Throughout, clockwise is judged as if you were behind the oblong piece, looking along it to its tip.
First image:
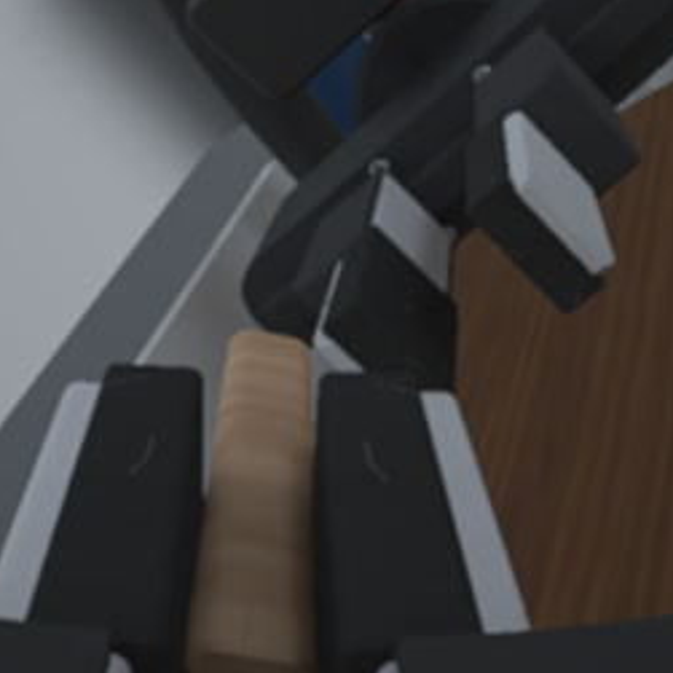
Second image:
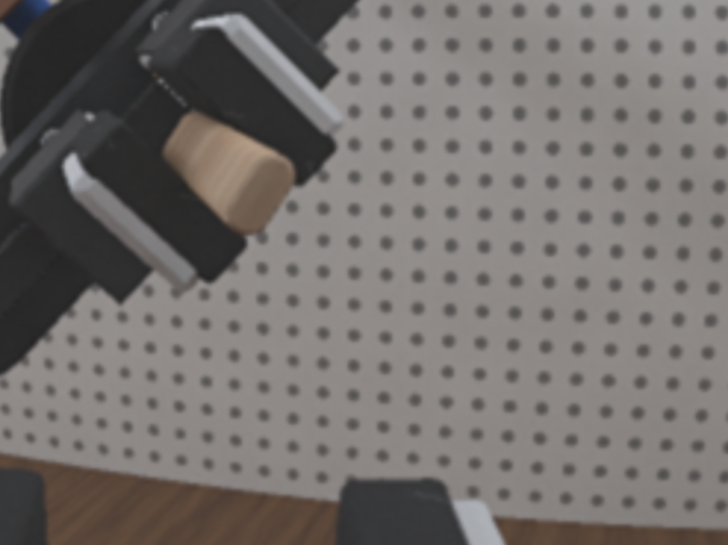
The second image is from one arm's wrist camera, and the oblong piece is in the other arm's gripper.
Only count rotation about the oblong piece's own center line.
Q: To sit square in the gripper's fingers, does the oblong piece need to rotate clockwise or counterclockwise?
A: Counterclockwise
